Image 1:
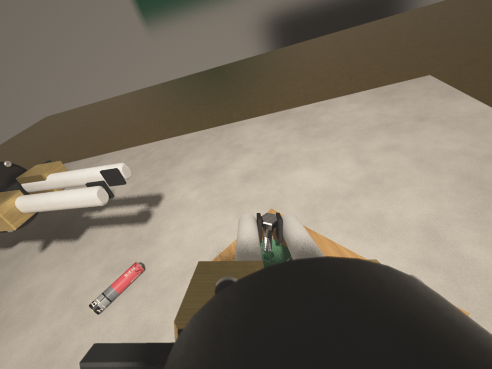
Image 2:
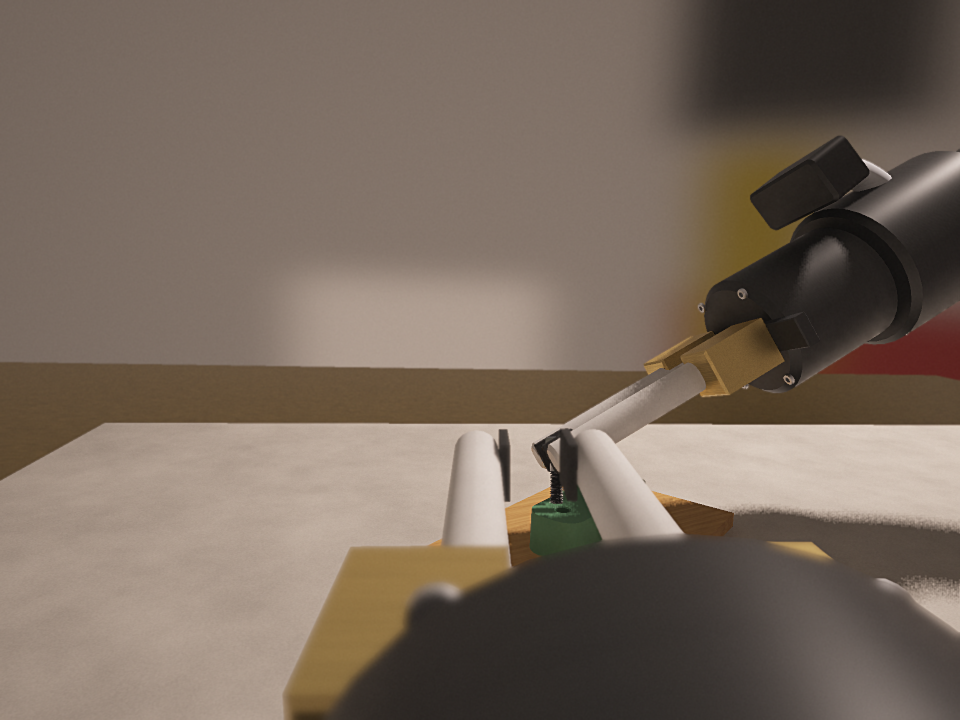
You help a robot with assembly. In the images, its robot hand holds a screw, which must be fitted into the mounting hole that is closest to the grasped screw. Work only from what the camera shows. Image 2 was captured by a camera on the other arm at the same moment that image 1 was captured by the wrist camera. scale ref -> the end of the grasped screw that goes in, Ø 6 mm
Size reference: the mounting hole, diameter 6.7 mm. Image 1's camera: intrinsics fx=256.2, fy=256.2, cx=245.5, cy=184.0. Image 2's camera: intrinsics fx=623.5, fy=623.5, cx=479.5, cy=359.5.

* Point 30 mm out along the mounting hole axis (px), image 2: [566, 442]
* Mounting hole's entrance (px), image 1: [268, 254]
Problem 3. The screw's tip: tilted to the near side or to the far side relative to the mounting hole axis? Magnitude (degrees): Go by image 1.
Far side, 5 deg
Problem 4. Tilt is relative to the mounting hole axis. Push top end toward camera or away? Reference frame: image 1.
away
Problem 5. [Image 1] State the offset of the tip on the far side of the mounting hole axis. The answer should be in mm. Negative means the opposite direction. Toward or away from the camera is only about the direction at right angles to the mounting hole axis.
2.8
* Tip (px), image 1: [267, 248]
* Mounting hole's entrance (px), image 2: [562, 509]
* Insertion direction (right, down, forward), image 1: [0.27, 0.77, 0.58]
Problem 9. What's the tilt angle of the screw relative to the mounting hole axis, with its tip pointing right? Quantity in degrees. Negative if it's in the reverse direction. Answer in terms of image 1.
-14
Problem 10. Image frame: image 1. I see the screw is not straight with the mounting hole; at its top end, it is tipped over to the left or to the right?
It is tipped to the right.
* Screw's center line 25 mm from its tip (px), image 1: [269, 222]
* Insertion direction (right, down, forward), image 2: [-0.04, 0.99, 0.16]
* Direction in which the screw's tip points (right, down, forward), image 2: [-0.02, 0.99, -0.10]
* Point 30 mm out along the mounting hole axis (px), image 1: [257, 223]
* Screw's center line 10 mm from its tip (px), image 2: [556, 479]
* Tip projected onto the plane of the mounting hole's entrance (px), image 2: [556, 509]
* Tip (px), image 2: [556, 503]
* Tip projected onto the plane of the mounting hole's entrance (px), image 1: [268, 251]
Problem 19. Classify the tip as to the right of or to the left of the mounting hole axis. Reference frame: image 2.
Left
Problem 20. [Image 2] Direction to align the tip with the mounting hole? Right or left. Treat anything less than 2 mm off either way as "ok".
Right
